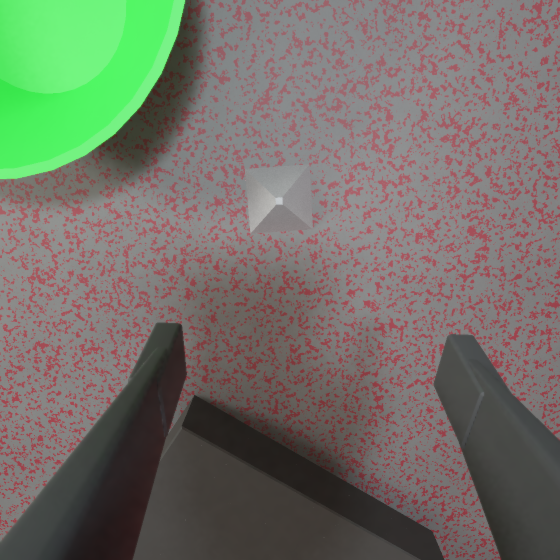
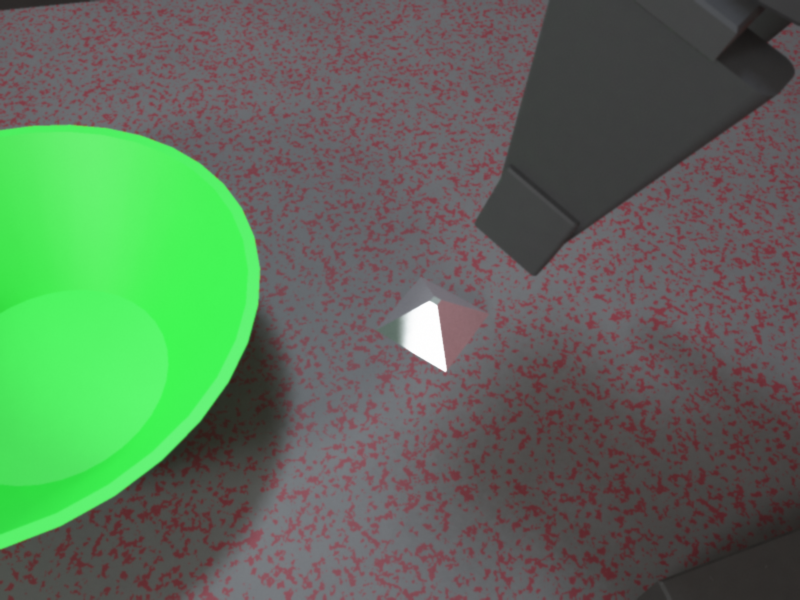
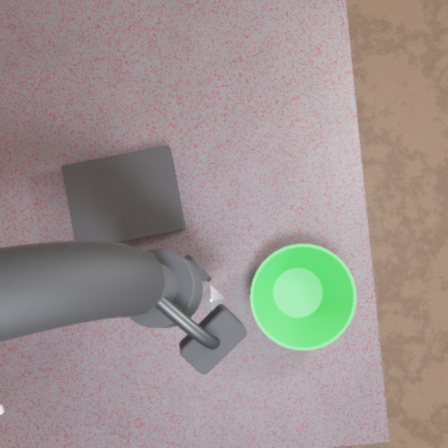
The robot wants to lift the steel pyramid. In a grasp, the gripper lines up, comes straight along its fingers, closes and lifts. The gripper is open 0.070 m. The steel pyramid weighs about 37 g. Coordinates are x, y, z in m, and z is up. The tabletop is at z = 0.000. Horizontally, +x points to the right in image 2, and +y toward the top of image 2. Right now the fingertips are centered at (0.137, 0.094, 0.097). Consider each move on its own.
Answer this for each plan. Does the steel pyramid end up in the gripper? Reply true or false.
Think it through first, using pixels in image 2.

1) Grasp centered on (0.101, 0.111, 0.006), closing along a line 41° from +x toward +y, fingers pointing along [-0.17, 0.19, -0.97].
Open fingertips: (361, 363) and (500, 263)
Their height above the table: 0.006 m
Way in: clear.
The fingers overlap it by 0.008 m from their tips.
They meet a corner or a slope.
That's too steep for friction to hold.
Answer: false

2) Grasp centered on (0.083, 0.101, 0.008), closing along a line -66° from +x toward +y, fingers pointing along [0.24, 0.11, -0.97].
Open fingertips: (347, 258) and (426, 408)
Their height above the table: 0.008 m
Way in: clear.
Between the pads: nothing. They close 0.003 m short of it.
Answer: false
